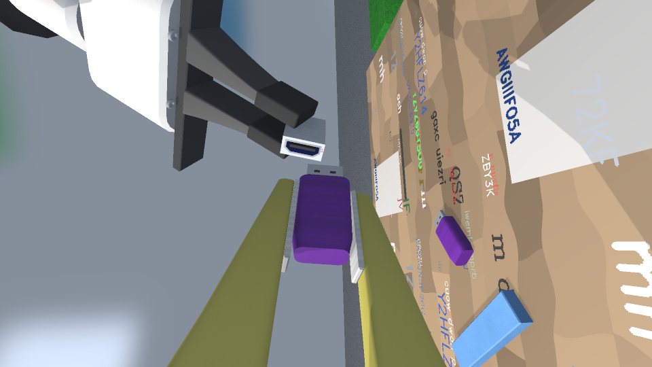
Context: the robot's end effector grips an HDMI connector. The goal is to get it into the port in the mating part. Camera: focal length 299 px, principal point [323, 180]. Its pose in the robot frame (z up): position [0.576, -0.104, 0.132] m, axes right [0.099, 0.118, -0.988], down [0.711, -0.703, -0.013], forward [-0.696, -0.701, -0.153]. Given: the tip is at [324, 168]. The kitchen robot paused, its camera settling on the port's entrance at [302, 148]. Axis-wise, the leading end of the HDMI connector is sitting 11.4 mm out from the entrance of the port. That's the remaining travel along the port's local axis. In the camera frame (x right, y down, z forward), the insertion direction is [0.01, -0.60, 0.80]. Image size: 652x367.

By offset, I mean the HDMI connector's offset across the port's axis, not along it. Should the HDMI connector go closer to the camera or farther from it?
Closer
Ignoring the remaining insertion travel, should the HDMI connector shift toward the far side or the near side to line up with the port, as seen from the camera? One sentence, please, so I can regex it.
It should shift toward the near side.
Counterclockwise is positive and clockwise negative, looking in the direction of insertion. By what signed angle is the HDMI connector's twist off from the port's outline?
+9°
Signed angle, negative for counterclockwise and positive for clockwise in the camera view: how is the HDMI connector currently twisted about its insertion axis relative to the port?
-9°
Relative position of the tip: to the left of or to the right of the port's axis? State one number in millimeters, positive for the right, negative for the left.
10
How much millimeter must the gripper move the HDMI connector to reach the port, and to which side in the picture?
10 mm to the left
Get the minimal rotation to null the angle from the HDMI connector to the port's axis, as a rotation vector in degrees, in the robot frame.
[-1, 0, 6]
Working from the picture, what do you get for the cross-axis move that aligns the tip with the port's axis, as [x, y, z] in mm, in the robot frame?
[-1.5, 1.3, 9.9]
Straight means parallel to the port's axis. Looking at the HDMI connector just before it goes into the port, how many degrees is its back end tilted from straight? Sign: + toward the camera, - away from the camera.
-6°
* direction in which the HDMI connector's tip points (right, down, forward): [0.03, -0.68, 0.73]
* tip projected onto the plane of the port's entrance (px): [325, 153]
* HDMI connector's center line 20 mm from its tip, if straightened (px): [324, 201]
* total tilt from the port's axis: 6°
